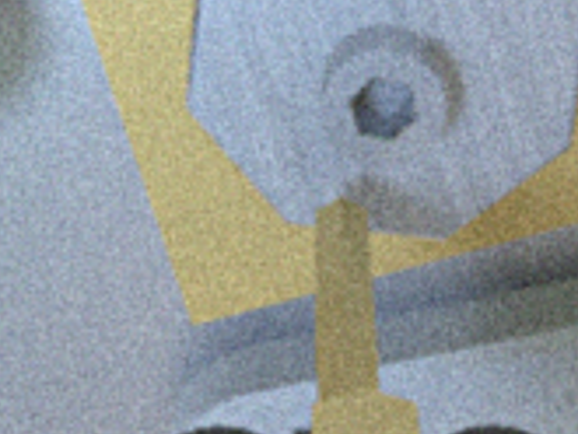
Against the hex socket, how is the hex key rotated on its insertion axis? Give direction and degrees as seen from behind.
Clockwise 16°
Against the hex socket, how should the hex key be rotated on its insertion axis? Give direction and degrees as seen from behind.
Anticlockwise 16°
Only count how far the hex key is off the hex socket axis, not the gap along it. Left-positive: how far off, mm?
4 mm
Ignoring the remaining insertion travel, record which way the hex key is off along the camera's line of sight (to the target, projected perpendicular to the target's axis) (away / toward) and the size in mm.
Away, 10 mm
